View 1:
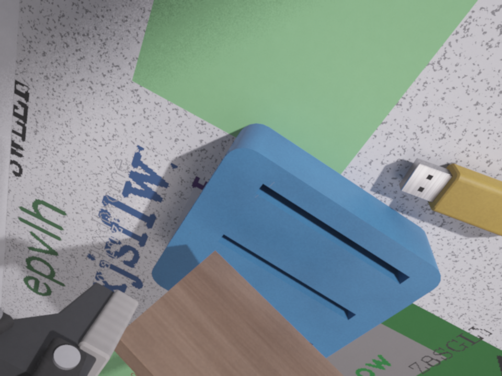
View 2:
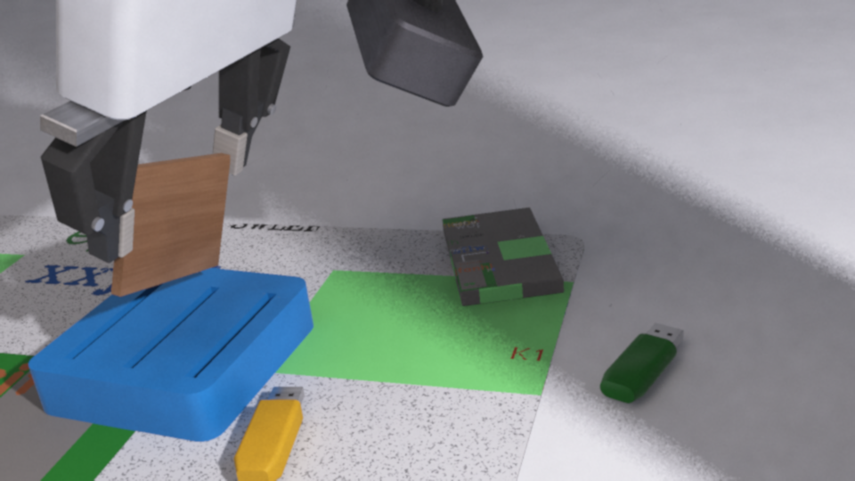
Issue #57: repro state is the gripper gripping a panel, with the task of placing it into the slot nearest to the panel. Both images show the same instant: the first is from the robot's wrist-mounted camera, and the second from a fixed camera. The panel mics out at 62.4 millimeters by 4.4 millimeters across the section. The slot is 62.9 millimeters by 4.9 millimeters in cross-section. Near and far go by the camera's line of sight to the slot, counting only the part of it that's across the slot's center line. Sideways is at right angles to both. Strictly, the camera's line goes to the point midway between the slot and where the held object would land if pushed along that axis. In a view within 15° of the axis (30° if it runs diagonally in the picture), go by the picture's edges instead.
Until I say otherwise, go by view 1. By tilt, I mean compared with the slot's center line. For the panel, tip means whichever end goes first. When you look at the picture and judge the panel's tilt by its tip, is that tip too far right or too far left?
The tip is too far right.
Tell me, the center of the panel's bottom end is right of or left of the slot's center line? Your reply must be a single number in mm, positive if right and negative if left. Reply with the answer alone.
-2
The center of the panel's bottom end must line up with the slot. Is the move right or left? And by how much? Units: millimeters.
right, 2 mm
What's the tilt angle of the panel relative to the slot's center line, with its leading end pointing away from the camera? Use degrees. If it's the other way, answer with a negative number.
17
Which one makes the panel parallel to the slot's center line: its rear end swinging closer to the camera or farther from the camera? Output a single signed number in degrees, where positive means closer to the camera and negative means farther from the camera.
-17
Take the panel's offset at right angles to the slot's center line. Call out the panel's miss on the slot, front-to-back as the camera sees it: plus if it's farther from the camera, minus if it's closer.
-2 mm
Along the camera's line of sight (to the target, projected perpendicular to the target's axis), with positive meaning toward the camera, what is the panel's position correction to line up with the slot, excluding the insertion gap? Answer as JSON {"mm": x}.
{"mm": -2}
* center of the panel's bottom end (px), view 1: (276, 317)
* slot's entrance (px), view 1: (288, 278)
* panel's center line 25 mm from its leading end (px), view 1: (251, 368)
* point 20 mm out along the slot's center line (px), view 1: (281, 321)
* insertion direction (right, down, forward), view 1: [0.21, -0.51, 0.83]
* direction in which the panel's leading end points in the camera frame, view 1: [0.36, -0.22, 0.91]
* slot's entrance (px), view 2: (174, 324)
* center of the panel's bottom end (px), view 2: (168, 278)
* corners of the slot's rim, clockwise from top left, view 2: (122, 366), (210, 286), (220, 287), (132, 368)
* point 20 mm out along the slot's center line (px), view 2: (163, 282)
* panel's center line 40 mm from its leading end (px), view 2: (178, 182)
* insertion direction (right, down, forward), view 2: [0.10, 0.89, 0.45]
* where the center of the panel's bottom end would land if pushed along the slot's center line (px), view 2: (179, 321)
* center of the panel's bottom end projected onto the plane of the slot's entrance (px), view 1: (284, 274)
